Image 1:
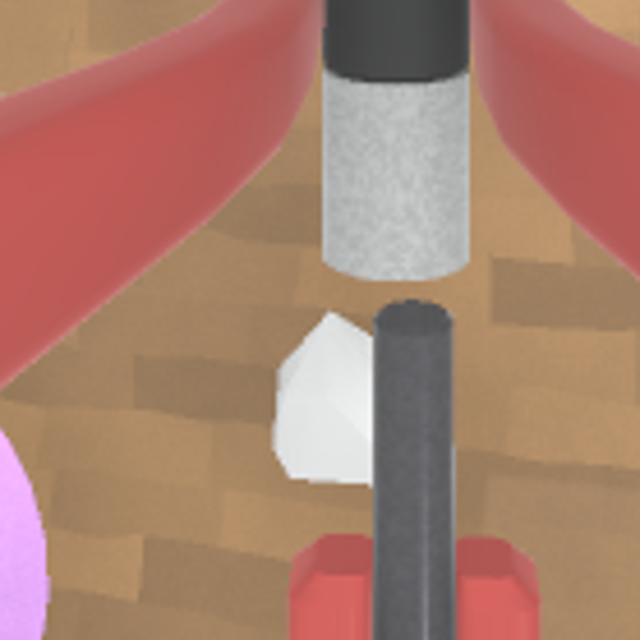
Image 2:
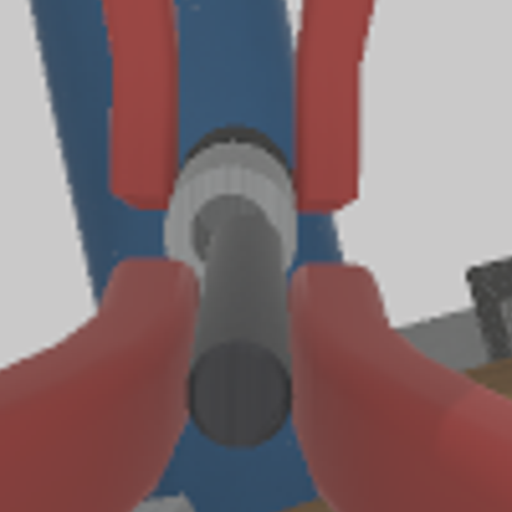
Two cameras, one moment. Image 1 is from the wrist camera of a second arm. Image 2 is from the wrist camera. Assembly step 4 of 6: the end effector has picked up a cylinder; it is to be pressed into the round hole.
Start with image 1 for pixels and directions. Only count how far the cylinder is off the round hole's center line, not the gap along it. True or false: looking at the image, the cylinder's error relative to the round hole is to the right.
True
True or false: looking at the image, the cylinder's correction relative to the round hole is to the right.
False
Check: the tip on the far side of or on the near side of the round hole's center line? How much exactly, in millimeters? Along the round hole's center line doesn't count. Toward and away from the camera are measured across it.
Far side, 0.5 mm
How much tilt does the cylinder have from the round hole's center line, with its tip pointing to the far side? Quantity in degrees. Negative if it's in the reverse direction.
0
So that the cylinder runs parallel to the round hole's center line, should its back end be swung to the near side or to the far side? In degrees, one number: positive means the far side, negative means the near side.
0
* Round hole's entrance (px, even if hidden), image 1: (395, 254)
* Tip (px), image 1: (413, 312)
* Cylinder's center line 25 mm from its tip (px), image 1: (413, 591)
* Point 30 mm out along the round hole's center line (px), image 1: (395, 588)
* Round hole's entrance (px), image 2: (230, 234)
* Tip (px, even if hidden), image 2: (246, 251)
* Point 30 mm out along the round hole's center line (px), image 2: (223, 307)
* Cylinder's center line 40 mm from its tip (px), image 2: (240, 366)
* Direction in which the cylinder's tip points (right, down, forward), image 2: [0.04, 0.04, 1.00]
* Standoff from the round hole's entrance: 5.5 mm
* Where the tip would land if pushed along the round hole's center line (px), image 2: (246, 239)
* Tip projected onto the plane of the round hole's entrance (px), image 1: (413, 253)
